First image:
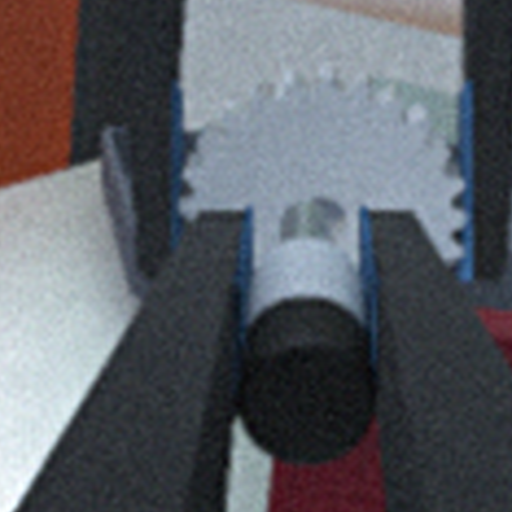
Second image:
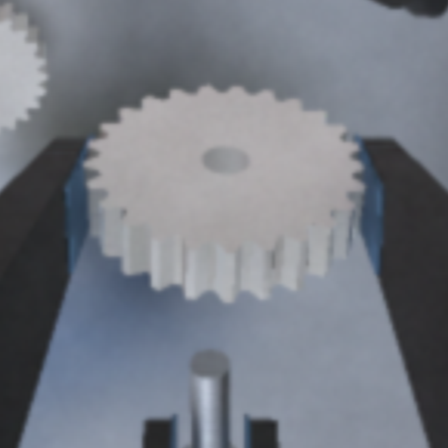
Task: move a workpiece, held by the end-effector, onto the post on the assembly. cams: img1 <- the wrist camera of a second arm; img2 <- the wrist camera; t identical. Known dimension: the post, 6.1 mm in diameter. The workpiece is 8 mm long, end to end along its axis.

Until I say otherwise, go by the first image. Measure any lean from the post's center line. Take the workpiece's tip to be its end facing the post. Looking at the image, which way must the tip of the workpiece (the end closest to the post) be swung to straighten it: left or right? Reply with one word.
right
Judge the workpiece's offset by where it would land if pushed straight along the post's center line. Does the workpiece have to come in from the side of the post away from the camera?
Yes
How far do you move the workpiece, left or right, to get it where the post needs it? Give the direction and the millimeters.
2 mm left
